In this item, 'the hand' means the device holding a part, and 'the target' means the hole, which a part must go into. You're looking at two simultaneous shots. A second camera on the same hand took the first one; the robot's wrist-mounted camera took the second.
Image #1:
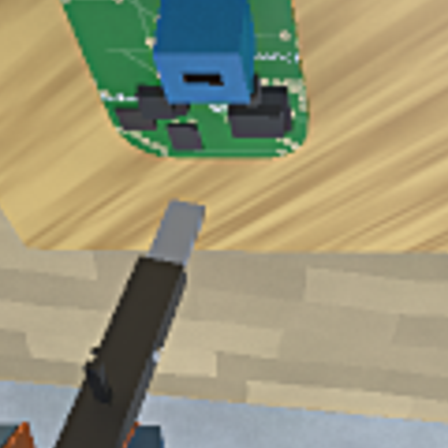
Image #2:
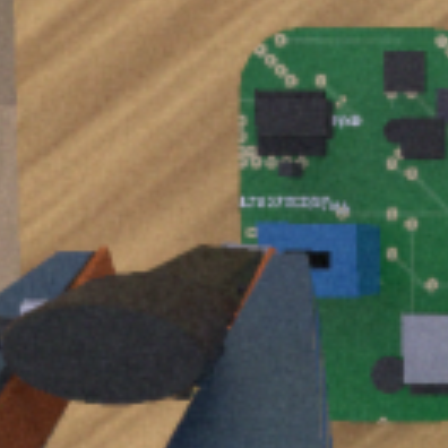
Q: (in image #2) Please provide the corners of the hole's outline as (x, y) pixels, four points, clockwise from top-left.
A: (284, 251), (329, 251), (329, 268), (285, 267)

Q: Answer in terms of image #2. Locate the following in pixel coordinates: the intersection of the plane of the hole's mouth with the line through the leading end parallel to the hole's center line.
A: (306, 250)

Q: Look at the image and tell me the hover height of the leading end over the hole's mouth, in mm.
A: 26.4

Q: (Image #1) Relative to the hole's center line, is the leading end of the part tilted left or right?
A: right

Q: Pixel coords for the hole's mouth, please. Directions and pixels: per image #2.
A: (307, 259)

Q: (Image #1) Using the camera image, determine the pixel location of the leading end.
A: (188, 206)

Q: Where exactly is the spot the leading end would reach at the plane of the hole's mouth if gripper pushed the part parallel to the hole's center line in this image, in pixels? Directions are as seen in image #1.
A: (204, 84)

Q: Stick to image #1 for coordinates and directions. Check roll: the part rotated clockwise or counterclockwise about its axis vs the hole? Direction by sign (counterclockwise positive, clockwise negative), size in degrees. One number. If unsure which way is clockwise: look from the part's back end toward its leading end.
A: -5.0

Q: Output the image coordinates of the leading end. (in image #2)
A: (248, 251)

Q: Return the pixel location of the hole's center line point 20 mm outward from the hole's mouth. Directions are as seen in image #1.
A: (190, 169)

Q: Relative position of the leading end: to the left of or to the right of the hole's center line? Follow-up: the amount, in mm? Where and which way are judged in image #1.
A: 0.5 mm right

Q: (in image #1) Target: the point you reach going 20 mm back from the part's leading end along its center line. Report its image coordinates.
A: (151, 298)

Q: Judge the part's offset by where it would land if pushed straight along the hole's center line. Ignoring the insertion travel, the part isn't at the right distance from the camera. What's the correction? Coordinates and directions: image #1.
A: Bring it closer to the camera.

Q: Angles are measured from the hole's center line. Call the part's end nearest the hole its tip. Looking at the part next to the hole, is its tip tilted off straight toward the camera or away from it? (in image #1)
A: Its tip is tilted off away from the camera.

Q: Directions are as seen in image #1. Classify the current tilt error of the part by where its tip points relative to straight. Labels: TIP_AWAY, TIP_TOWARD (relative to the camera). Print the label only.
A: TIP_AWAY

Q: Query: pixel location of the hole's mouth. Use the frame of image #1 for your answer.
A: (202, 78)

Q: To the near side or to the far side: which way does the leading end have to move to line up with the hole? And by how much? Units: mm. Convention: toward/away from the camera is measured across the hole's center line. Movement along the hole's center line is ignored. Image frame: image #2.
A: 0.0 mm
